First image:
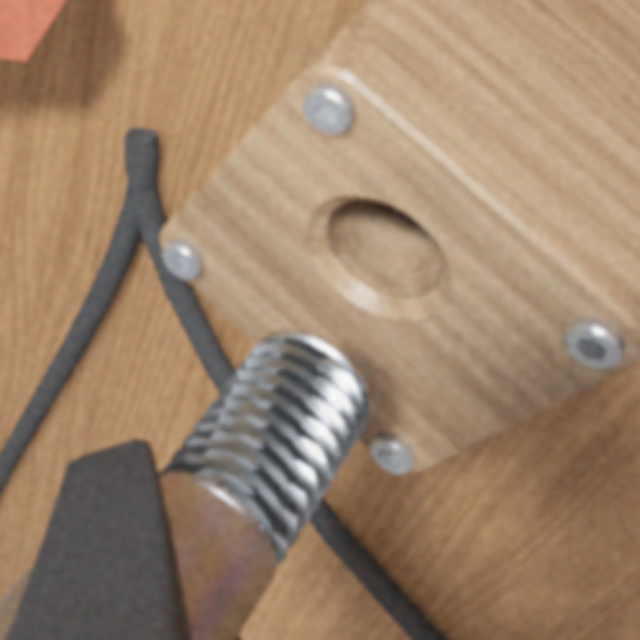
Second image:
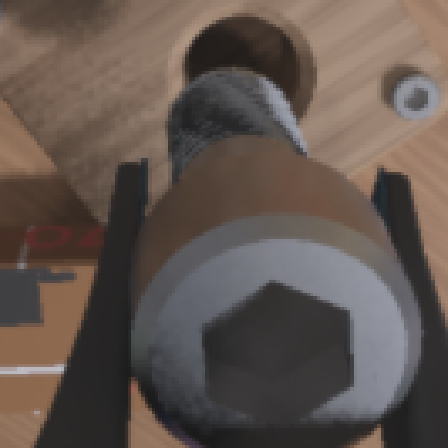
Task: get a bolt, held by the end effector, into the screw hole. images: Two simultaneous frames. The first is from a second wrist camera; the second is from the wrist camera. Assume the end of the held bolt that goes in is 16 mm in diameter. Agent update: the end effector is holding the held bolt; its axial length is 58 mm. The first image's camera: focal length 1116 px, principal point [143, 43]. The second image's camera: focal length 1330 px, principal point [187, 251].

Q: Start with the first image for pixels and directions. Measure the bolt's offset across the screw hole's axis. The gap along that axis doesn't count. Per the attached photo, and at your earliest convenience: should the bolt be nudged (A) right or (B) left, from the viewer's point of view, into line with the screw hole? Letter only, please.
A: B

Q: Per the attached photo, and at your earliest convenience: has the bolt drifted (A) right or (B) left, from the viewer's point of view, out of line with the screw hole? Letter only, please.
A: A

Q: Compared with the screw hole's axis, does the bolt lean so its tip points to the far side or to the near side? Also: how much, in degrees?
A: 2.8° to the far side

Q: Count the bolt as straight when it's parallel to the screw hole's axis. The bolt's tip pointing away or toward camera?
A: away

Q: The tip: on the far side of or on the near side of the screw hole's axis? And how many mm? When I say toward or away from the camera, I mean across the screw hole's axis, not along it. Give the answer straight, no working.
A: 1.3 mm to the far side
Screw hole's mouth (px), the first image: [376, 259]
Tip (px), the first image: [313, 379]
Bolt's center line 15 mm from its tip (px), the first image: [253, 468]
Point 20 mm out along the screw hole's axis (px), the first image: [307, 361]
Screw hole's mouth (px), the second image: [241, 78]
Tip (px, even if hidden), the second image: [230, 127]
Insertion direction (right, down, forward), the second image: [0.00, -0.39, 0.92]
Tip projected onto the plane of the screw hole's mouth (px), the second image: [225, 80]
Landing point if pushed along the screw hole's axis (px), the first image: [384, 272]
